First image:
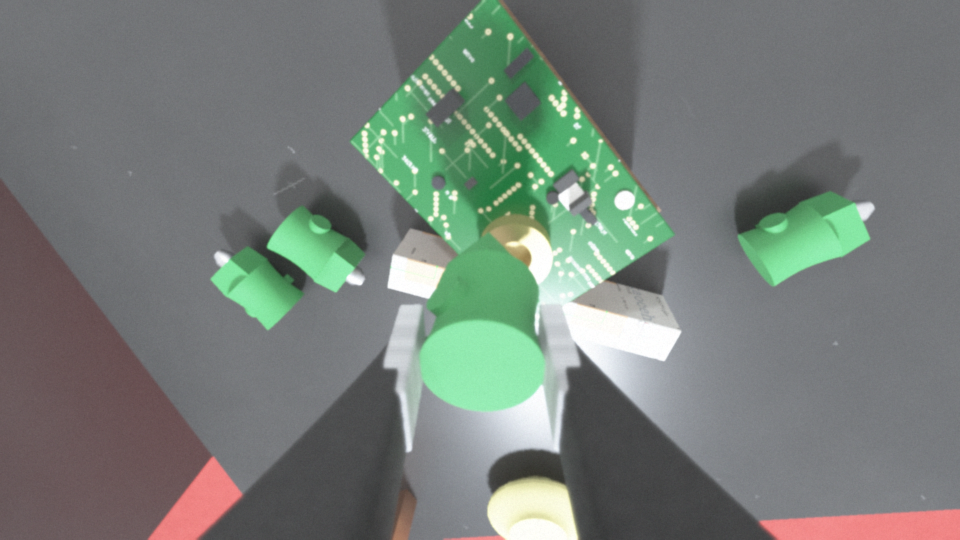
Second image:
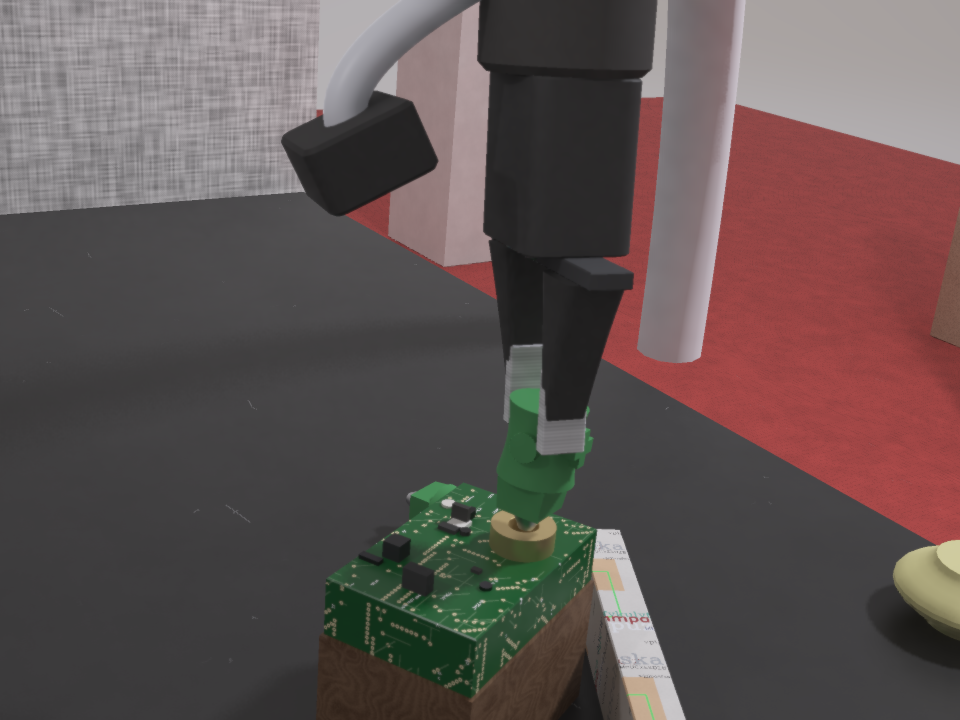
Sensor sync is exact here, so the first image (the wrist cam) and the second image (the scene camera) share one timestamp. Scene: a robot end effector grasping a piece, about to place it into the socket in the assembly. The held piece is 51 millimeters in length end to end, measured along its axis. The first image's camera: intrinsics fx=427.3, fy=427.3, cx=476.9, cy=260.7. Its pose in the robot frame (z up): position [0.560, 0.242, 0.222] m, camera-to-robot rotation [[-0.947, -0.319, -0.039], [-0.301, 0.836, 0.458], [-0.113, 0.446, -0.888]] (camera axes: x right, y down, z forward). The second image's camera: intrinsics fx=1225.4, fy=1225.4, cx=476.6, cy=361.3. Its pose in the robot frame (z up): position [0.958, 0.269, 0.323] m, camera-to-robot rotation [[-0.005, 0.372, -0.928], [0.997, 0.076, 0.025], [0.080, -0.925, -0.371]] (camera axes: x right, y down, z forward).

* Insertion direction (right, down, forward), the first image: [0.11, -0.45, 0.89]
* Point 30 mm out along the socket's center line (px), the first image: (510, 306)
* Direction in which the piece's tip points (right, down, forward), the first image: [0.07, -0.53, 0.84]
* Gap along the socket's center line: 3.1 mm
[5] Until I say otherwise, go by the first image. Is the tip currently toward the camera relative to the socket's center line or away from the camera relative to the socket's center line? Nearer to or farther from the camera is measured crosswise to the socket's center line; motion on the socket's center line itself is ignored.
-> Toward
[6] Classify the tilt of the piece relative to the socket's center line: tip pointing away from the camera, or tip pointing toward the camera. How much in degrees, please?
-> Toward, 5.4°
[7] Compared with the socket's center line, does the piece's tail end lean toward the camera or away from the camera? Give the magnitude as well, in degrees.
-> Away, 5.4°
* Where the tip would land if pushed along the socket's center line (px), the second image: (524, 534)
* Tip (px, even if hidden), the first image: (491, 255)
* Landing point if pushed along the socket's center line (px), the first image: (492, 251)
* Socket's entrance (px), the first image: (514, 258)
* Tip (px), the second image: (525, 527)
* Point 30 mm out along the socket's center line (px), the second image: (531, 454)
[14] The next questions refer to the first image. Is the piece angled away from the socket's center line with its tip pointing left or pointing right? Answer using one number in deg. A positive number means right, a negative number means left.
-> -2.8
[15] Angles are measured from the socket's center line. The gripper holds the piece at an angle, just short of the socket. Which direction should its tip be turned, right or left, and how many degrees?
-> Right, 2.8 degrees
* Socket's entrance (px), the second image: (523, 524)
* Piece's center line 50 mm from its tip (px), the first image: (481, 366)
